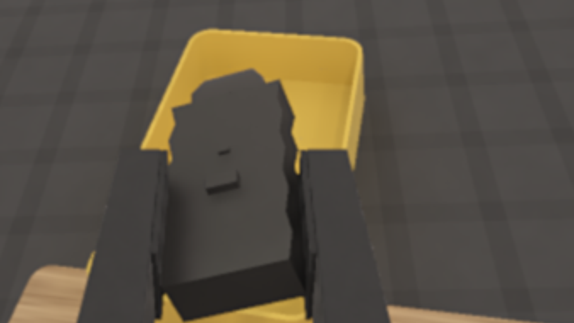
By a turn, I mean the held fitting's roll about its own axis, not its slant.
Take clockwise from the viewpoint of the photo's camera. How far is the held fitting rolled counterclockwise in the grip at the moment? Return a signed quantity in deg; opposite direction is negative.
+19

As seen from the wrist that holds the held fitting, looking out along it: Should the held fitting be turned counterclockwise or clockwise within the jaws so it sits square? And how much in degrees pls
Clockwise, 19°

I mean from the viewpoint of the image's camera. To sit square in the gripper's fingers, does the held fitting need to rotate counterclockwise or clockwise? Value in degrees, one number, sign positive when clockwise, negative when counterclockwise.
+19

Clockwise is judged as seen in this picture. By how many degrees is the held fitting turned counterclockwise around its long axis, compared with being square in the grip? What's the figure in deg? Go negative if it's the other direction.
+19
